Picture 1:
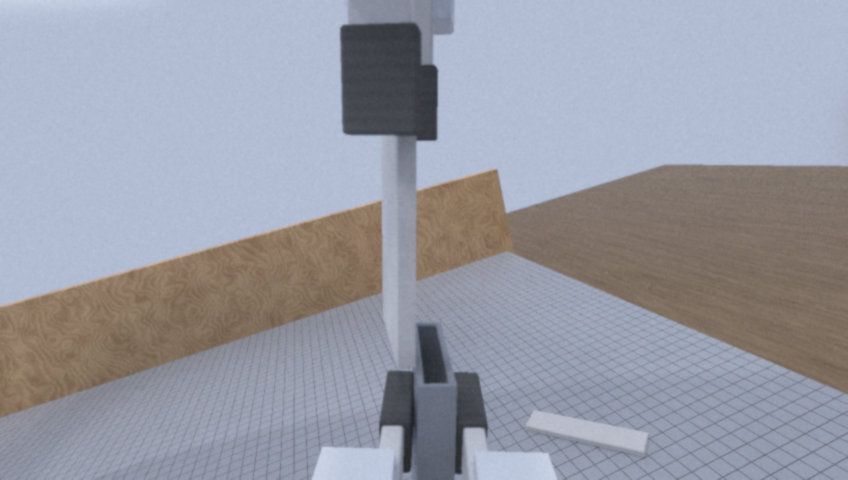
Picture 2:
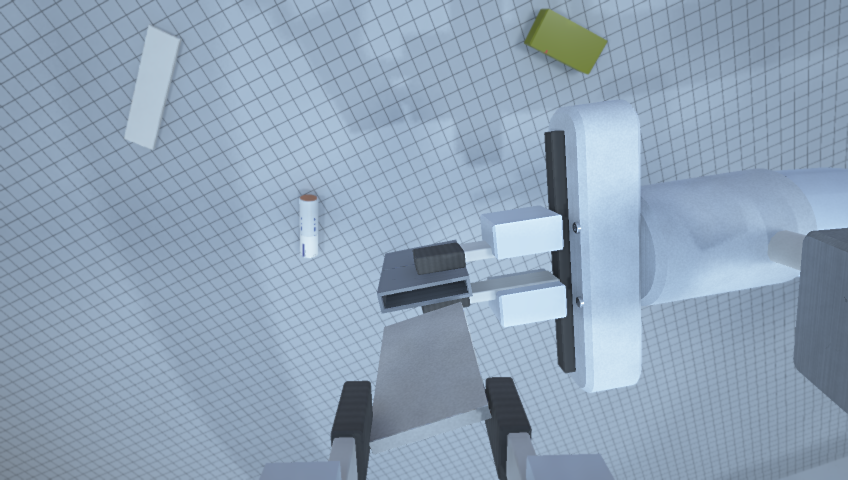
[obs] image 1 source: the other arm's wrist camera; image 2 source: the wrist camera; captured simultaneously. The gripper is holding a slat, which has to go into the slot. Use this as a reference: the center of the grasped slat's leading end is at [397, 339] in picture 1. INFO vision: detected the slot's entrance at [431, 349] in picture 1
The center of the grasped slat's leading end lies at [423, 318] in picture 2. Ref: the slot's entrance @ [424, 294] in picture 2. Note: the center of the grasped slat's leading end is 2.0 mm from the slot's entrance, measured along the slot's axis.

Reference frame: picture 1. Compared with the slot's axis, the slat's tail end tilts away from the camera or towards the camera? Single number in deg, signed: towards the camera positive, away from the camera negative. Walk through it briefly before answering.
If it were straight, the slat would be seen about 66° from end-on
It's seen about 66° from end-on
Its tail end leans 66 - 66 = 0°
=> 0
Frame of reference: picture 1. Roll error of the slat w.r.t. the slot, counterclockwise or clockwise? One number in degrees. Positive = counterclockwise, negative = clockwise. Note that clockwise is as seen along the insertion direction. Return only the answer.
8
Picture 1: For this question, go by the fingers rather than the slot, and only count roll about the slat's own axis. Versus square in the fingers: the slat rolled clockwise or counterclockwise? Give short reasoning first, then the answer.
Across its tip, its midline runs from [389, 340] to [404, 338]
Square in the fingers, that would run from [389, 339] to [404, 340]
So it's rolled about 18° counterclockwise
=> Counterclockwise
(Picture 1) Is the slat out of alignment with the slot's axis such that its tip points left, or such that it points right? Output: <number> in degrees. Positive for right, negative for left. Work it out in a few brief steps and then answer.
Tip at [397, 339]
50 mm back along its center line: [396, 159]
If it were straight, that would be at [396, 159]
The difference has a component of 0.0 px left
At about 3.83 px/mm, that's 0.0 / 3.83 = 0.0 mm
Its tail end leans asin(0.0 / 50) = 0° that way
=> 0
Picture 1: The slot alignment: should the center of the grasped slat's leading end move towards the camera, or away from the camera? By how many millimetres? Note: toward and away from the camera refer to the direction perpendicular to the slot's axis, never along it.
Towards, 2.0 mm
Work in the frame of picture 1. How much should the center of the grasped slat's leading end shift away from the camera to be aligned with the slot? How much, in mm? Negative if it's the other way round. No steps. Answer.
-2.0
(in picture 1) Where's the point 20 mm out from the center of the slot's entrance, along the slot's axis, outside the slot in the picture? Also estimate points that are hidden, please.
[431, 280]
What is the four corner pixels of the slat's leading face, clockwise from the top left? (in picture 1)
[382, 317], [396, 317], [415, 367], [398, 369]
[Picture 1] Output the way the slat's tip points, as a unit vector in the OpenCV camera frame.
[-0.01, 0.98, 0.18]
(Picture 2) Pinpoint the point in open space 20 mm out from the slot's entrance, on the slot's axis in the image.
[426, 316]
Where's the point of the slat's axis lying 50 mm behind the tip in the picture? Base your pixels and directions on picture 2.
[427, 392]
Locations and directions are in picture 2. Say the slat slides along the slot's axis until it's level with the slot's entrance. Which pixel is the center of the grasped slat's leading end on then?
[423, 316]
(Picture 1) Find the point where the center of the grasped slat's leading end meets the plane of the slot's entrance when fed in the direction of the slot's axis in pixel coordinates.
[397, 346]
